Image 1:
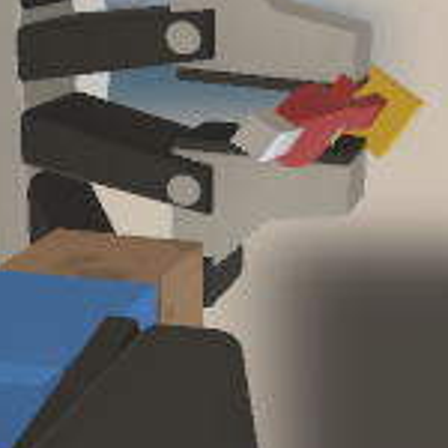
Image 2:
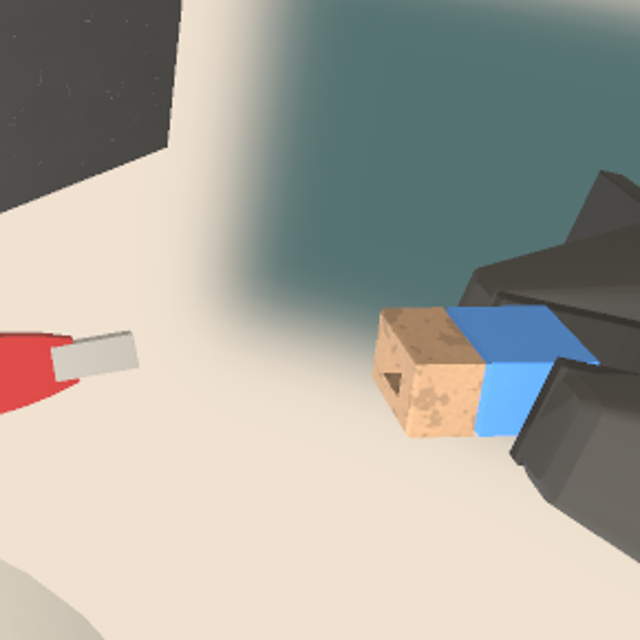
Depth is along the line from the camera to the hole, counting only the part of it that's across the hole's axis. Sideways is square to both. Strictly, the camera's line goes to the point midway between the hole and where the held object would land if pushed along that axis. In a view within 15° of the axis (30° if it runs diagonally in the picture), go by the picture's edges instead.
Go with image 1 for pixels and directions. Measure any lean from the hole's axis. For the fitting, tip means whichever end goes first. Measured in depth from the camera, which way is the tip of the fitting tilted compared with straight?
Toward the camera

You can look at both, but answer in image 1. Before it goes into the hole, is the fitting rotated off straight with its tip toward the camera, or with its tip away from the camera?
It's rotated with its tip toward the camera.

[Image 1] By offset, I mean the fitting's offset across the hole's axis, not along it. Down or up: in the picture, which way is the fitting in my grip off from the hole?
up

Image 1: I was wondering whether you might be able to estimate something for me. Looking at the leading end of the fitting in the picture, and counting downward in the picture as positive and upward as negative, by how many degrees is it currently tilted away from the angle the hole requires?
-6°

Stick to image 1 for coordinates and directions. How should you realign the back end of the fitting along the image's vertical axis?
Tilt it up

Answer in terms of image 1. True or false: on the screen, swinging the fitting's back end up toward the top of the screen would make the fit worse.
False
